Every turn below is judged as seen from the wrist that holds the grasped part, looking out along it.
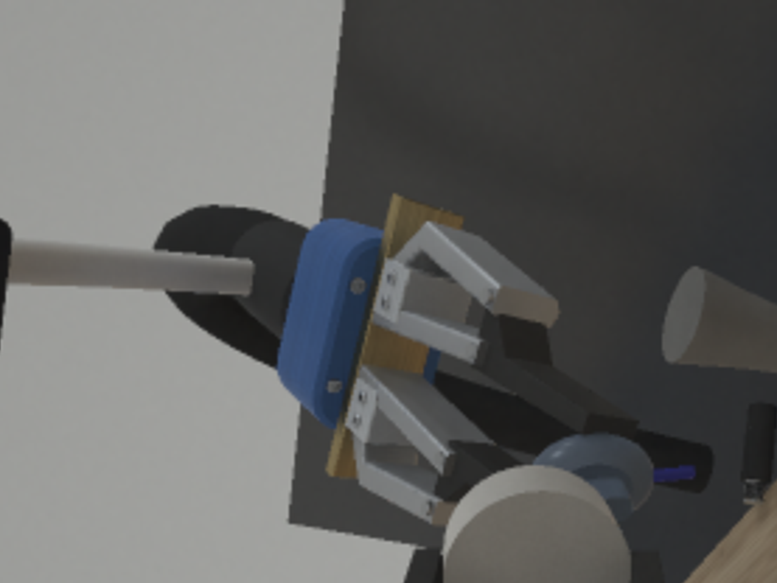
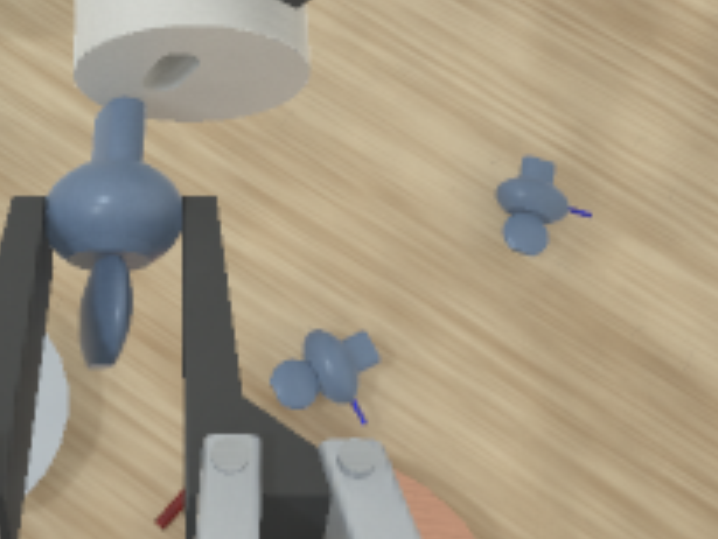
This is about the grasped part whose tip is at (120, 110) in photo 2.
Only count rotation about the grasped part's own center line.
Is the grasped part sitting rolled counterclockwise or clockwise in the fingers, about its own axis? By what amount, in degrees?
Clockwise, 22 degrees
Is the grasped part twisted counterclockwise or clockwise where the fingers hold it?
Clockwise
